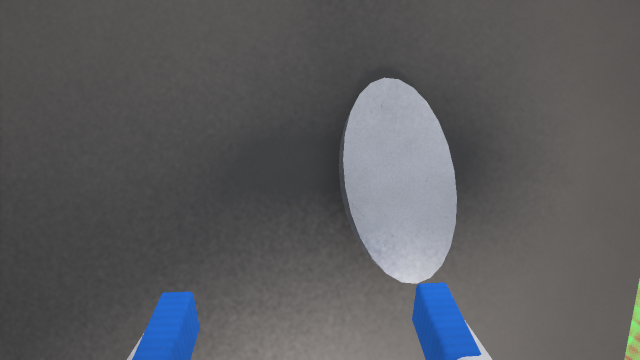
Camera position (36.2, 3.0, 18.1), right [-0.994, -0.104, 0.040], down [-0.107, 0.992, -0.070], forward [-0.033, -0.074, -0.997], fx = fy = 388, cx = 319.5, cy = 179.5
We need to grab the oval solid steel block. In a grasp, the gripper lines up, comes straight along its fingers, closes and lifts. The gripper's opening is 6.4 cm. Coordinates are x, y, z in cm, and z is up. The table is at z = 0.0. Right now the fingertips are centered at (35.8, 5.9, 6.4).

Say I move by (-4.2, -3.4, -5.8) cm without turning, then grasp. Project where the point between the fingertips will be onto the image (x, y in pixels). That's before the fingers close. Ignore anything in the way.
(406, 205)

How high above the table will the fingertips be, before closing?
0.6 cm

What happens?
It's held firmly, and lifts cleanly.
